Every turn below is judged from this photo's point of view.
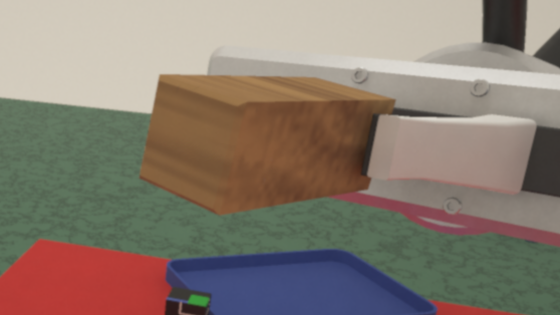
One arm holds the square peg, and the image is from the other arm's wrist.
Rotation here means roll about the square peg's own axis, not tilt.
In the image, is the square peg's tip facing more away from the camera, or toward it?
Toward

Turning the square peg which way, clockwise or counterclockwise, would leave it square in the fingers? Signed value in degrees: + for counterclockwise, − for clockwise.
7
